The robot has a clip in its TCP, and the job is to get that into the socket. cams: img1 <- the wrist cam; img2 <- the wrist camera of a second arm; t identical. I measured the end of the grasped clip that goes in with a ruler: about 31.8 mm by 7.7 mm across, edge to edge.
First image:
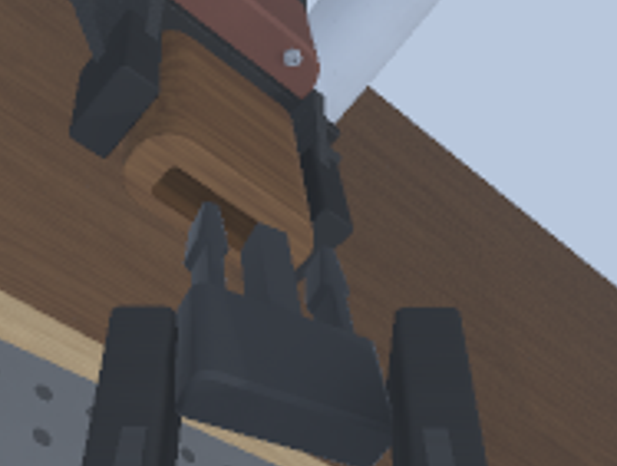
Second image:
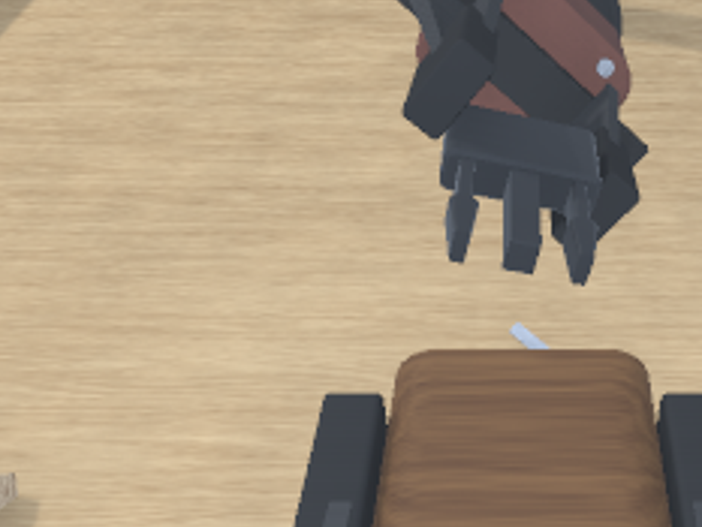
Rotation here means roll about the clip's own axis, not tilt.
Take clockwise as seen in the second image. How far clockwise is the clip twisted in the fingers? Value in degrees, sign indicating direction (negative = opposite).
-28

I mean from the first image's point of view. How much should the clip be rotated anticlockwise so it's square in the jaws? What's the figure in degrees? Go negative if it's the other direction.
+28

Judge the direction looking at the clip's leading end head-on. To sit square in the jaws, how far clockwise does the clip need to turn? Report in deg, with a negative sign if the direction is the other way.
+28

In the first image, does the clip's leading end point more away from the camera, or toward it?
away
